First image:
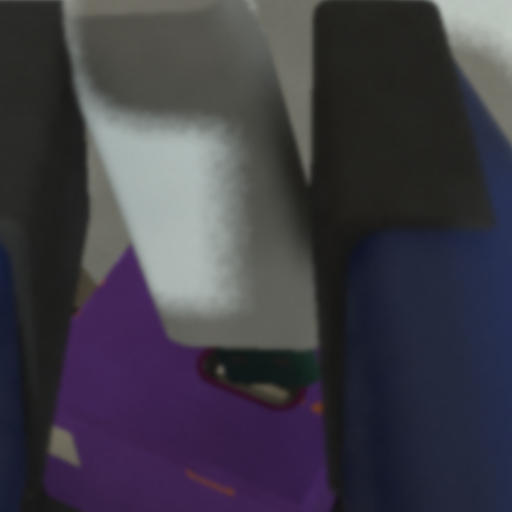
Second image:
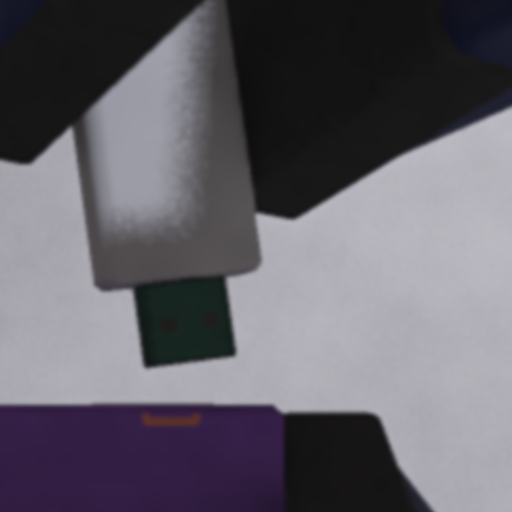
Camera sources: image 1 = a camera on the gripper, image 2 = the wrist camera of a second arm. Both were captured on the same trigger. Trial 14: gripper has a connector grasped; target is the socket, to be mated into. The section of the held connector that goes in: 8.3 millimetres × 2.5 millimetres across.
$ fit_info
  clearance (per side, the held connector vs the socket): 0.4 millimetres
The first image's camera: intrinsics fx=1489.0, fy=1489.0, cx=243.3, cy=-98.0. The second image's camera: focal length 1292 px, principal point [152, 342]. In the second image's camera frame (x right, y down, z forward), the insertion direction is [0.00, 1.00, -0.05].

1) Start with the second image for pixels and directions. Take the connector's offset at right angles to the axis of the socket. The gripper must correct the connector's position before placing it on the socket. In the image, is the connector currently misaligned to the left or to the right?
To the right
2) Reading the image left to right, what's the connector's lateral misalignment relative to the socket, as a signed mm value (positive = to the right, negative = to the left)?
+3.2 mm
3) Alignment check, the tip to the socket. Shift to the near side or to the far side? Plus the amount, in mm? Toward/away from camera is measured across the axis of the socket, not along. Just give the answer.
far side, 1.2 mm
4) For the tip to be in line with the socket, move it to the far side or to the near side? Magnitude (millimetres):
far side, 1.2 mm
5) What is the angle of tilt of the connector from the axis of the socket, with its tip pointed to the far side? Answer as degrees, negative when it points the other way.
1
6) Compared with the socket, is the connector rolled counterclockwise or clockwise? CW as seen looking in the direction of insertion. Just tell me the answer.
counterclockwise
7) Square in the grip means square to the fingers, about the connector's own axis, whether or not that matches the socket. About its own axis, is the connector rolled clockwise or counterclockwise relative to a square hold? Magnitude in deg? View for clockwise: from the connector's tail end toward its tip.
clockwise, 13°
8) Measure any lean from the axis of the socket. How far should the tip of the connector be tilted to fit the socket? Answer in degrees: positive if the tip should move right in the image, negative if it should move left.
-8°
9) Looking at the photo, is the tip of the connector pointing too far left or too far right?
It's pointing too far right.
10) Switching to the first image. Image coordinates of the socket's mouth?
[251, 376]
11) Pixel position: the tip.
[273, 375]
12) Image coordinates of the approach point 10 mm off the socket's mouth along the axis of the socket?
[239, 299]
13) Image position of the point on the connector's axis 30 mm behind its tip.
[182, 101]
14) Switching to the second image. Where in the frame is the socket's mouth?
[153, 404]
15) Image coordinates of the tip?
[190, 363]
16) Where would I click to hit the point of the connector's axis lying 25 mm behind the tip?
[149, 71]
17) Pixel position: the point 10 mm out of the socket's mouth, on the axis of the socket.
[153, 286]
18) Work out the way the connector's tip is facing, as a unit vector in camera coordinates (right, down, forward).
[0.14, 0.99, -0.03]
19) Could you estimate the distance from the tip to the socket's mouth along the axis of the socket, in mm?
3.4 mm
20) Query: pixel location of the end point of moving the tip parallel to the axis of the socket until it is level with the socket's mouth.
[190, 403]
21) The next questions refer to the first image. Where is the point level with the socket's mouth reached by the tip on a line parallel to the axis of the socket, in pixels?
[277, 401]
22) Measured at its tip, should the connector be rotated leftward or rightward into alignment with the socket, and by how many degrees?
Leftward, 7°
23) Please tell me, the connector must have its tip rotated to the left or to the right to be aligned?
To the left.
